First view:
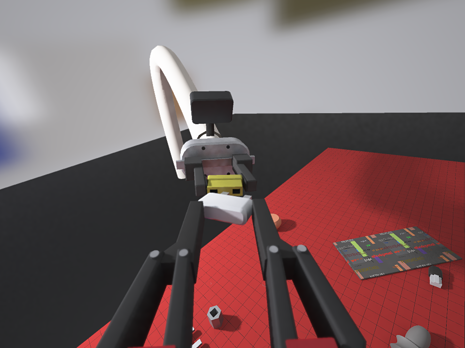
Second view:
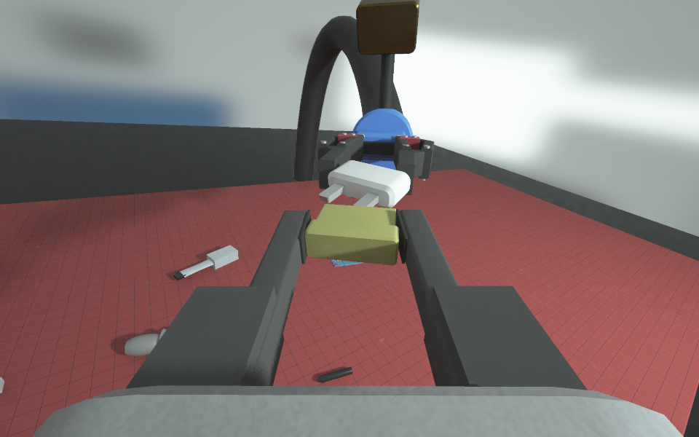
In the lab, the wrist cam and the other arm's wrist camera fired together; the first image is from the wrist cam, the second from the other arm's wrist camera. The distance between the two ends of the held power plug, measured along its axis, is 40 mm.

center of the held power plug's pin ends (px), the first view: [237, 195]
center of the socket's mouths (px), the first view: [225, 191]
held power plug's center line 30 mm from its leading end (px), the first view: [223, 208]
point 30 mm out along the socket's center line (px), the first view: [225, 207]
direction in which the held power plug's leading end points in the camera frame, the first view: [0.38, -0.26, 0.89]
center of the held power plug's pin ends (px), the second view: [340, 204]
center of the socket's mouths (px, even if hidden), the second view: [359, 215]
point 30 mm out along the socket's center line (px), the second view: [366, 191]
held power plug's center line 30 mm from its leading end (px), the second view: [369, 181]
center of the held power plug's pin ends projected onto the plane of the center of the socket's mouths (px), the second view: [336, 213]
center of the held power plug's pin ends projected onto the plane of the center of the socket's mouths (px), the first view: [236, 190]

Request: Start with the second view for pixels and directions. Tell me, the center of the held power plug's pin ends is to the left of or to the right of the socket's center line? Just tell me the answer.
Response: left

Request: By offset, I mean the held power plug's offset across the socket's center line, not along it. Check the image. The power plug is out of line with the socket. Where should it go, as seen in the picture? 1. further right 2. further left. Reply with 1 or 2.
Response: 1

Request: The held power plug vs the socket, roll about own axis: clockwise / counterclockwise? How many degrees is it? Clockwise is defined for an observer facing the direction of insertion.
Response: counterclockwise, 1°

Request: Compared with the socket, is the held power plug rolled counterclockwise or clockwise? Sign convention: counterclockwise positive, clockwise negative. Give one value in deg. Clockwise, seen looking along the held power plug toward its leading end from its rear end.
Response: 1

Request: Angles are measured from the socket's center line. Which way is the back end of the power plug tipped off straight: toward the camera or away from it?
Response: The back end is tipped toward the camera.

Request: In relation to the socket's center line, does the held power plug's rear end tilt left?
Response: no

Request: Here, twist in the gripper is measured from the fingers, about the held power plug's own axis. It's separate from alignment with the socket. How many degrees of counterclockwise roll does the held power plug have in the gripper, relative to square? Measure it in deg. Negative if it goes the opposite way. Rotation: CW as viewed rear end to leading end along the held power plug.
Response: -1

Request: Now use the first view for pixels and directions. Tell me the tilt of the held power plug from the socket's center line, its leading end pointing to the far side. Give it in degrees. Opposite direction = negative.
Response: 7

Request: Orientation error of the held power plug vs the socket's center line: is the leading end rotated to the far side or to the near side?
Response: far side
